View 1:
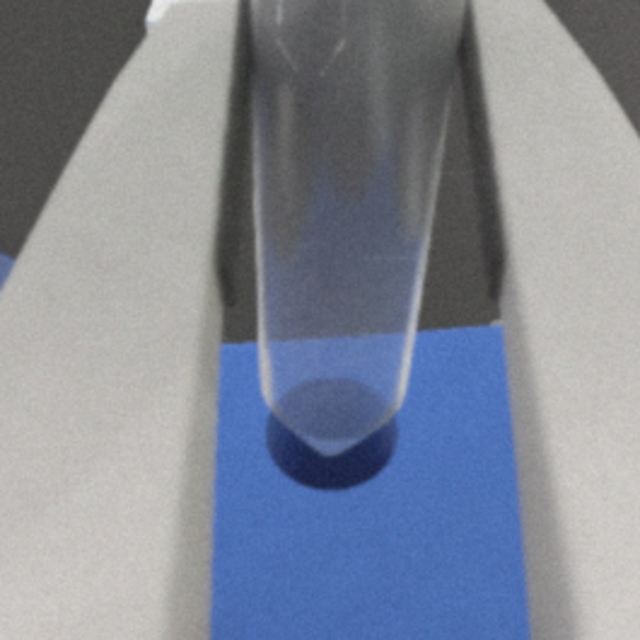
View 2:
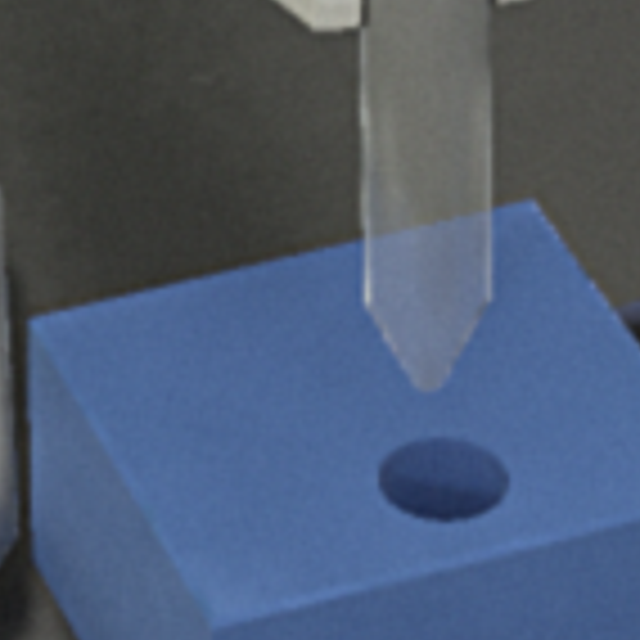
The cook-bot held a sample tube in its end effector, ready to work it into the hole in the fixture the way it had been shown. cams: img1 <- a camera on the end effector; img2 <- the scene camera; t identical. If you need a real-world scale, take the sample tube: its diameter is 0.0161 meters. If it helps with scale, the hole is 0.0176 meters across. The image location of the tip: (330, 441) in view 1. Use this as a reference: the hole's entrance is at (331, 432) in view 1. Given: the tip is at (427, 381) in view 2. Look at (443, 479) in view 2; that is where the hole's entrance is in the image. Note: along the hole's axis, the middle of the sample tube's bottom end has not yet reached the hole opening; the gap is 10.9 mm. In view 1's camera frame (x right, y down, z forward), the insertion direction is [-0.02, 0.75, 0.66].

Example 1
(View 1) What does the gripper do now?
Swing the sample tube's top 3 degrees left, pivoting on its tip. Move the sample tube 7.5 mm to the far side. Then push it straight in.
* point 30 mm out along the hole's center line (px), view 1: (326, 298)
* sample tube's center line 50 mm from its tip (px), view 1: (347, 150)
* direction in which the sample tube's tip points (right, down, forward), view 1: [-0.07, 0.76, 0.65]
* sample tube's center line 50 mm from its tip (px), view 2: (424, 75)
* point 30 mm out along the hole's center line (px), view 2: (452, 300)
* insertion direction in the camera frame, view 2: [0.00, 0.73, 0.68]
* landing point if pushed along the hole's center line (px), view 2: (424, 445)
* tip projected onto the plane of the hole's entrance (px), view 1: (331, 482)
